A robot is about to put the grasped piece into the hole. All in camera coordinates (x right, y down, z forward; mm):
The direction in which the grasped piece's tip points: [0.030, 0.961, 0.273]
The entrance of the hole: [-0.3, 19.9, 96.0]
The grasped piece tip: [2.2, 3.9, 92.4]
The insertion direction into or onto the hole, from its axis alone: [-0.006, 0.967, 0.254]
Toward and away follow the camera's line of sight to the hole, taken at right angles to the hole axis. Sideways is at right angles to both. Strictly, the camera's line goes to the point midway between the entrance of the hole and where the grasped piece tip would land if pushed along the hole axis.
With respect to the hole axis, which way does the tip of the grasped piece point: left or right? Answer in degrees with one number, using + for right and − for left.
+2
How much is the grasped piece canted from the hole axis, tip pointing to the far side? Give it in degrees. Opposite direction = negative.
+1
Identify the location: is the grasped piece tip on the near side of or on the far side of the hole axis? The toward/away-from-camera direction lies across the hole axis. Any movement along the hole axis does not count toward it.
Far side
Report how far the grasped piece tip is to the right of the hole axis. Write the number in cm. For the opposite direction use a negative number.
+0.24
